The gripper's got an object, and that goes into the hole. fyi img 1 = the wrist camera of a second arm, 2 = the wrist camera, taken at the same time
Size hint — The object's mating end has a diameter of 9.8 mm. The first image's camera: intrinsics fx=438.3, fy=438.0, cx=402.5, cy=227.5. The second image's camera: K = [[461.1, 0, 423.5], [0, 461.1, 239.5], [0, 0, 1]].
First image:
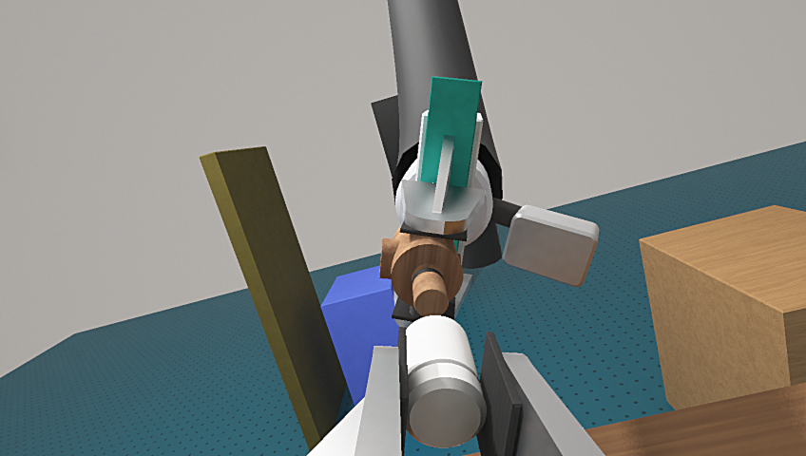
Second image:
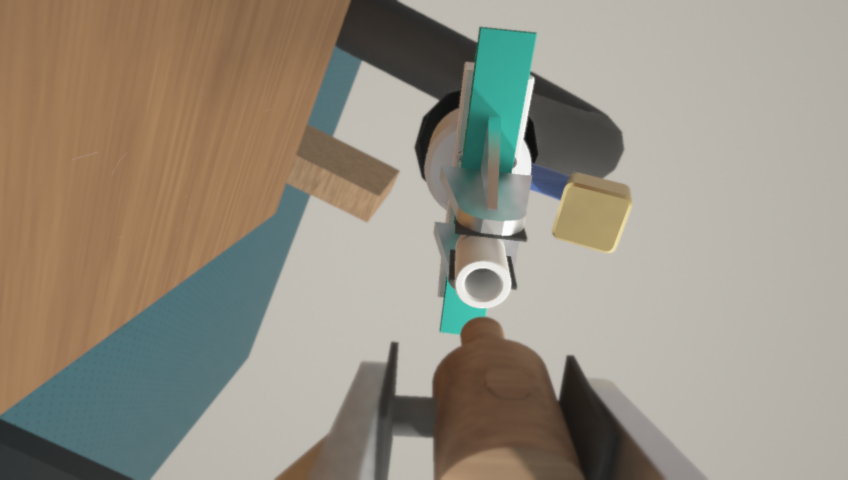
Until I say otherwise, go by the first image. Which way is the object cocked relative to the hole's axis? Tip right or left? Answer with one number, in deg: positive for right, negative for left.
0
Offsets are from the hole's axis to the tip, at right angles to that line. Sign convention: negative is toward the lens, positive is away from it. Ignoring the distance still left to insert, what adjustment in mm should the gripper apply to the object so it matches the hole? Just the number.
-1.6
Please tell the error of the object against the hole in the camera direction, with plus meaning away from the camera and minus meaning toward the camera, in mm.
+1.6 mm
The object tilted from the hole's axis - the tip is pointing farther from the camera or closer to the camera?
Farther
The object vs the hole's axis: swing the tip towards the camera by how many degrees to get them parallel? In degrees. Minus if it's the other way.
4
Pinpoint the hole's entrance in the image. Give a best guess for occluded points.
[434, 344]
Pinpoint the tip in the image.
[431, 303]
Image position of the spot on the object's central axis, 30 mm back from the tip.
[424, 258]
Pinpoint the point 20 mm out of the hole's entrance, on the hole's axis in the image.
[428, 304]
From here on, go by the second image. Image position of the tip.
[481, 333]
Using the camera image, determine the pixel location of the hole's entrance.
[482, 285]
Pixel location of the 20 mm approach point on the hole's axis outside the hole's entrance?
[486, 328]
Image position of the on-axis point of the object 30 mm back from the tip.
[500, 444]
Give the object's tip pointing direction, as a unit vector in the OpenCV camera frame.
[0.00, -0.45, 0.89]
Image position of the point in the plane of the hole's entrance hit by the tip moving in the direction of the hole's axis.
[478, 281]
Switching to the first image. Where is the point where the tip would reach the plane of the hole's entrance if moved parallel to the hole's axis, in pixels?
[438, 350]
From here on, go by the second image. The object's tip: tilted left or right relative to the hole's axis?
Left
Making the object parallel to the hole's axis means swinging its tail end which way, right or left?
Left
